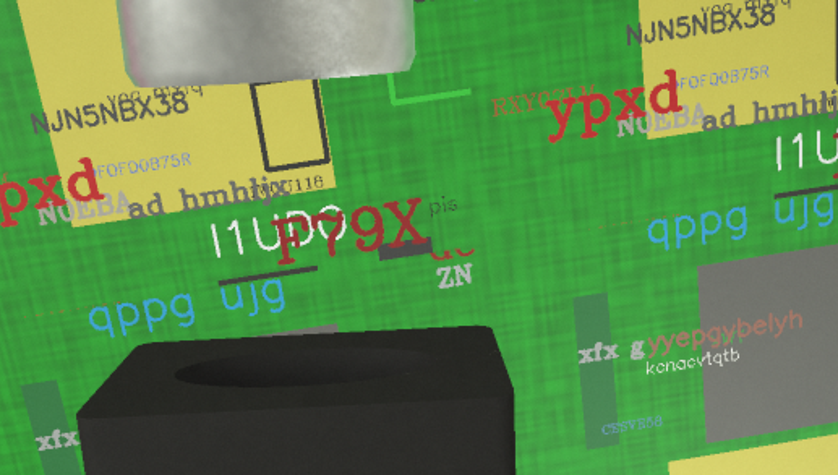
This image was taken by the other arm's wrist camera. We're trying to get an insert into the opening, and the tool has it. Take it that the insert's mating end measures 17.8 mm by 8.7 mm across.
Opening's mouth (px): (305,366)
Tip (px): (275,77)
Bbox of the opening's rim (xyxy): [174, 348, 434, 387]
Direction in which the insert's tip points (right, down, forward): [0.05, 0.94, 0.34]
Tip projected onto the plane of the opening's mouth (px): (300,374)

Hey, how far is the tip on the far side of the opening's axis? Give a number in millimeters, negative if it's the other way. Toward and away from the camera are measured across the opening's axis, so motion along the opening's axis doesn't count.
-1.9

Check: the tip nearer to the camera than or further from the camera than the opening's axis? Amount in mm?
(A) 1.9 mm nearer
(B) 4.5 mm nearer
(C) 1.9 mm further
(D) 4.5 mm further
A

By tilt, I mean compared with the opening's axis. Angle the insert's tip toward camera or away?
toward

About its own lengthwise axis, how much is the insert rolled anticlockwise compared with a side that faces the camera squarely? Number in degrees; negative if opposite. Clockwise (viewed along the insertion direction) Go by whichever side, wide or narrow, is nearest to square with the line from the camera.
7

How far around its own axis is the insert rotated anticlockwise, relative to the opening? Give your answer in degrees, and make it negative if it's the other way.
13

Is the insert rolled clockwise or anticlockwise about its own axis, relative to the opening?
Anticlockwise

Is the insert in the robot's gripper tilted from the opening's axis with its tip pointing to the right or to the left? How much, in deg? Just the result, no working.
0°
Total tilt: 2°
